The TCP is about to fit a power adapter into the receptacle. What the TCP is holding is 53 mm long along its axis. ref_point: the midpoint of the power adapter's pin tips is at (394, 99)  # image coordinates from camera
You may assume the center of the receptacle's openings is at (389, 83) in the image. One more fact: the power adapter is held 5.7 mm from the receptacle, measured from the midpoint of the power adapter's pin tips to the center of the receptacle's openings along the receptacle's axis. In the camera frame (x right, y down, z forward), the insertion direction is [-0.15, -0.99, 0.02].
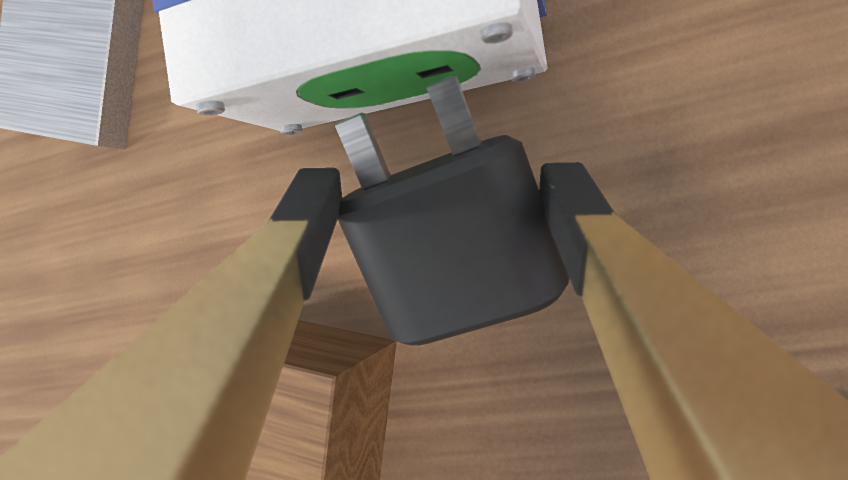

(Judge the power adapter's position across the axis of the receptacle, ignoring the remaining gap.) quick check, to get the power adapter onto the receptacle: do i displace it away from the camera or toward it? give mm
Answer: away from the camera, 7.6 mm
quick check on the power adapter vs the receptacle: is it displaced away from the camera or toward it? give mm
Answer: toward the camera, 7.6 mm
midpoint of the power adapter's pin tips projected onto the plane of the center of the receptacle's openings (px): (390, 72)
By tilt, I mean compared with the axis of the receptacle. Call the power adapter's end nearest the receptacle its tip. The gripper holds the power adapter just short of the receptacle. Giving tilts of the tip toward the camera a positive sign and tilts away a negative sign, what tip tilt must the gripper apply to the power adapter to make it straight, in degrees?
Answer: -14°
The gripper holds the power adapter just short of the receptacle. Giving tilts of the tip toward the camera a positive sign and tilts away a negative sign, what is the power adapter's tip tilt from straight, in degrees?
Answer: +14°
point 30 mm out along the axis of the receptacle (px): (408, 212)
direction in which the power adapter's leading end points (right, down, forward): [-0.37, -0.90, -0.22]
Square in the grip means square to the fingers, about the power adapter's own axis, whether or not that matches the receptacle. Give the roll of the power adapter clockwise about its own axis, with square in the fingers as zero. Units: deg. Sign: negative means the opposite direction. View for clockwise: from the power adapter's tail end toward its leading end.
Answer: -9
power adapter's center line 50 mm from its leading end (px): (475, 301)
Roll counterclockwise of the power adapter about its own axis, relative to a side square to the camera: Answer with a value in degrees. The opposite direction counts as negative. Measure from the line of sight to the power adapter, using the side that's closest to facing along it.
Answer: 13
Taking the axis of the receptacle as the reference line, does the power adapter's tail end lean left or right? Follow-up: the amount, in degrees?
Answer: right, 14°
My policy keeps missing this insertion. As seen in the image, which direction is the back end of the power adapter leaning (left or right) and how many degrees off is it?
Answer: Right, 14 degrees
